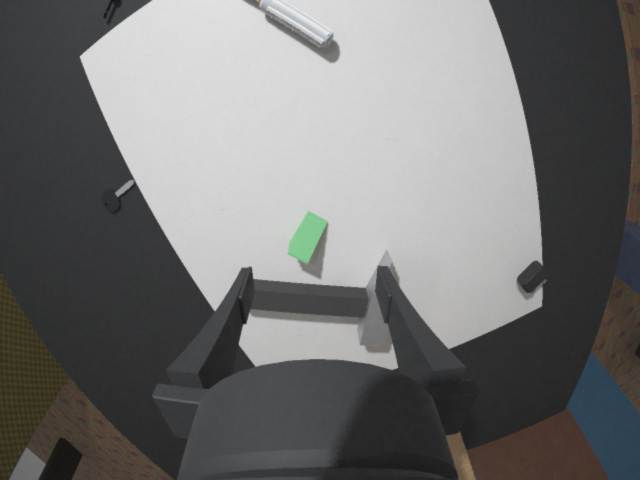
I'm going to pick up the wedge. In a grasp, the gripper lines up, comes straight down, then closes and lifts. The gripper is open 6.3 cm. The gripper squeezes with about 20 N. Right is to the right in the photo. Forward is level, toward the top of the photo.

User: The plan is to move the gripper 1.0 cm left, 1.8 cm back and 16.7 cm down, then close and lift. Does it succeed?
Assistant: No
